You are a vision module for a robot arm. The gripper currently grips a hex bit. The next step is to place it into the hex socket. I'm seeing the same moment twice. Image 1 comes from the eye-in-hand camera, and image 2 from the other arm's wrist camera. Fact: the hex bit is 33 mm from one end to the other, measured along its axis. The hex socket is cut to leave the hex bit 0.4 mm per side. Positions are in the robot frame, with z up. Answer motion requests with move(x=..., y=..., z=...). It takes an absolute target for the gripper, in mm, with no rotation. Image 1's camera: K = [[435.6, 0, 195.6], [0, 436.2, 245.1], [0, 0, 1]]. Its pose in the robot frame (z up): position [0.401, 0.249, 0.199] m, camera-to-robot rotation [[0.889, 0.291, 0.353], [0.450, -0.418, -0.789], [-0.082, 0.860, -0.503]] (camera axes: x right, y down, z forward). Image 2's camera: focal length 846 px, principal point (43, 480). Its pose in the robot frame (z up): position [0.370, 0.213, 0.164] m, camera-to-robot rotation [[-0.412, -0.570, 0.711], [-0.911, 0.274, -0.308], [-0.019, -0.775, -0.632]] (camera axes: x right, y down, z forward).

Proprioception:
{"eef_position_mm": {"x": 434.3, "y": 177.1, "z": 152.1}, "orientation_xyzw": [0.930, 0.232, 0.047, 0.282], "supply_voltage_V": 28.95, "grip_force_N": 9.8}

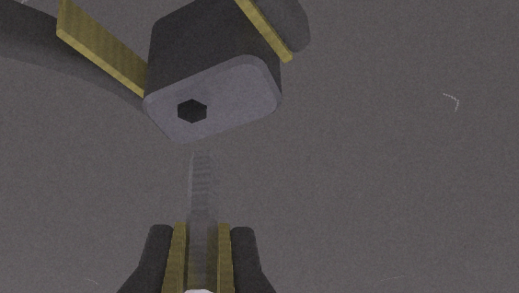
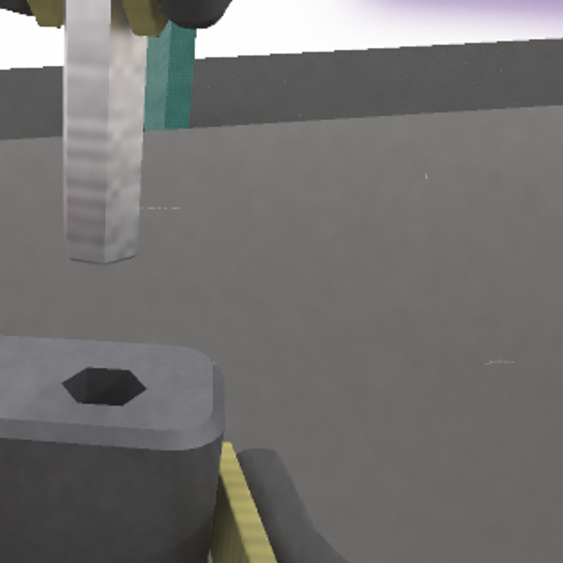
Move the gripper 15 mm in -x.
move(x=419.3, y=177.1, z=152.1)
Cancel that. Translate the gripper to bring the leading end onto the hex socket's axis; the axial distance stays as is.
move(x=429.9, y=178.7, z=152.4)
